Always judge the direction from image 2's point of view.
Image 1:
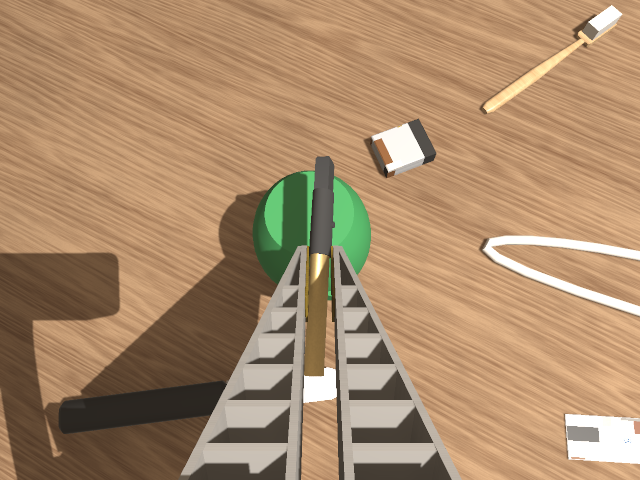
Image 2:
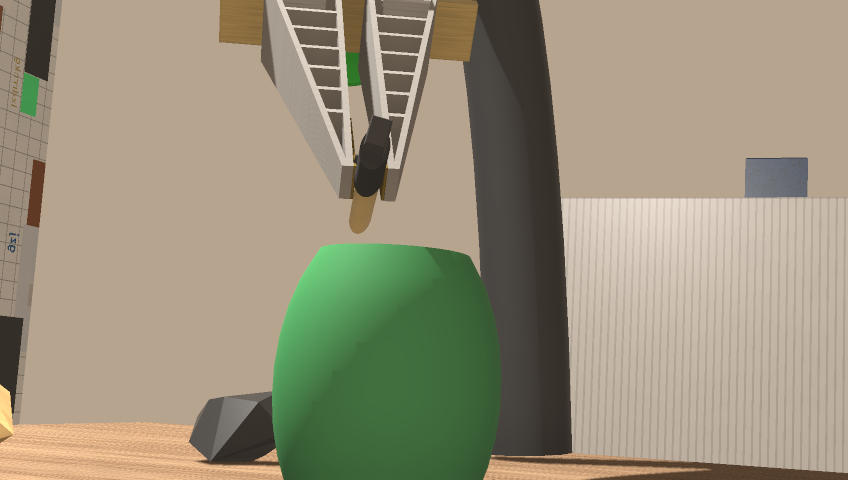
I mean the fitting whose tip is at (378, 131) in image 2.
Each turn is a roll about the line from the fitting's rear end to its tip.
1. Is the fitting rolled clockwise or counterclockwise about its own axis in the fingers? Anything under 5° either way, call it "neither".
Clockwise
